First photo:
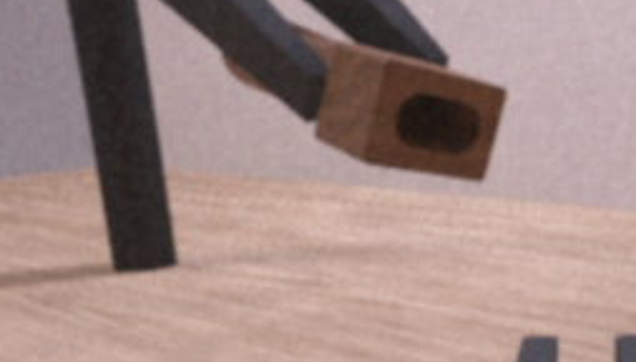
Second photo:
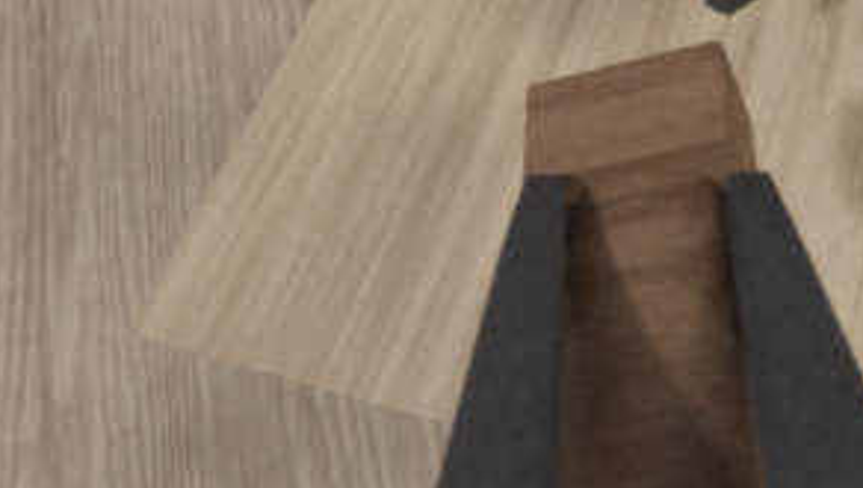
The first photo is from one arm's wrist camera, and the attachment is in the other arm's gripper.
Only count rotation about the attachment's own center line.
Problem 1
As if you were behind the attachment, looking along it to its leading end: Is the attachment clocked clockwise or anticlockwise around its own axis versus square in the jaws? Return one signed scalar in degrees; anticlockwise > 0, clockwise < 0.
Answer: +19

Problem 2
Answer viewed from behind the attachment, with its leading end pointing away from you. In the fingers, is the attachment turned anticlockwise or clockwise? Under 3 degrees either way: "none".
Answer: anticlockwise

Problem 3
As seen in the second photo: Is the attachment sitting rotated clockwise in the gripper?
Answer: no

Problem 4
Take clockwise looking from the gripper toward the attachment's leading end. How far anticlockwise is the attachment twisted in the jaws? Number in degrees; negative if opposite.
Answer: +19
